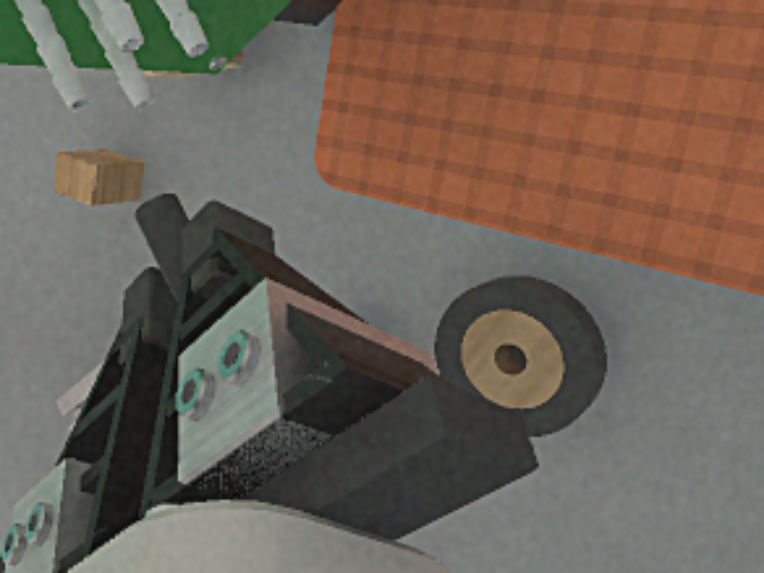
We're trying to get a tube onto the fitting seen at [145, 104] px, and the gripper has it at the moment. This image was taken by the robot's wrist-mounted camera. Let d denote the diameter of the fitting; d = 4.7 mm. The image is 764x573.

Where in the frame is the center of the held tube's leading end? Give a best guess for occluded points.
(154, 204)
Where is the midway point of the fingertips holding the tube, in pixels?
(195, 261)
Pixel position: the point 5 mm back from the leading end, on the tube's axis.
(167, 230)
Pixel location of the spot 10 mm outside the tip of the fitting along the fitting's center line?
(170, 152)
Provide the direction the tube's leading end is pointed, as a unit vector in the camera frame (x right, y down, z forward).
[-0.44, -0.86, 0.26]
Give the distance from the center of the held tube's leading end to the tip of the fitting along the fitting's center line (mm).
17.5 mm
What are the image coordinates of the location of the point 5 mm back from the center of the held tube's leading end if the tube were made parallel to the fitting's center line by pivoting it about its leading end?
(167, 230)
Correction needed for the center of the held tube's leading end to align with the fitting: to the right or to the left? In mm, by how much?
right, 6.3 mm
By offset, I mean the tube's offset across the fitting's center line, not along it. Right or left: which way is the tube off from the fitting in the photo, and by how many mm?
Left, 6.3 mm
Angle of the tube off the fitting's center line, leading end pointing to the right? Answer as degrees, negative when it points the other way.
0
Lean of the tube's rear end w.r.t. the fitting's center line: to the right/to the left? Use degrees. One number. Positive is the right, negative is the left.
0
